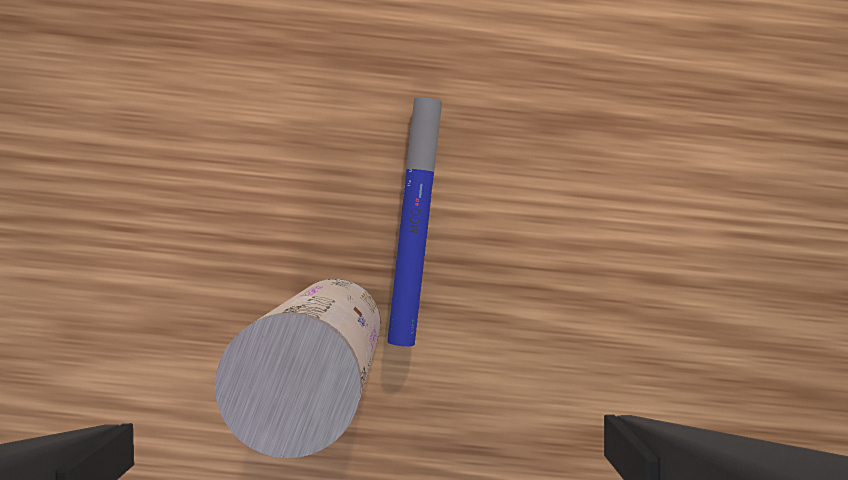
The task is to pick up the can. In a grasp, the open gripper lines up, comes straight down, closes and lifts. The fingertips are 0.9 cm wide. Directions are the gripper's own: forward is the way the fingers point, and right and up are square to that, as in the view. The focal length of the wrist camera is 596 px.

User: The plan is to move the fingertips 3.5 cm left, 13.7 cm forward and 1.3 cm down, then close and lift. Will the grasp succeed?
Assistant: Yes.

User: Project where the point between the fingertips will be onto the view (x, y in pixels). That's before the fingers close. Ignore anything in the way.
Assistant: [314, 356]

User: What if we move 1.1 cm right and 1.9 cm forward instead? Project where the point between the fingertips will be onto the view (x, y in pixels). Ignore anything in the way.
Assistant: [420, 410]

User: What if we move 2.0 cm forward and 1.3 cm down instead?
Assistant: [377, 461]

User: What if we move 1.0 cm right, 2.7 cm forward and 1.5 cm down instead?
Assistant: [417, 456]

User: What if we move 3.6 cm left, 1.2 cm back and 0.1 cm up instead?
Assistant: [183, 462]

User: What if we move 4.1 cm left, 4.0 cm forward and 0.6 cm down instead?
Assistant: [234, 409]
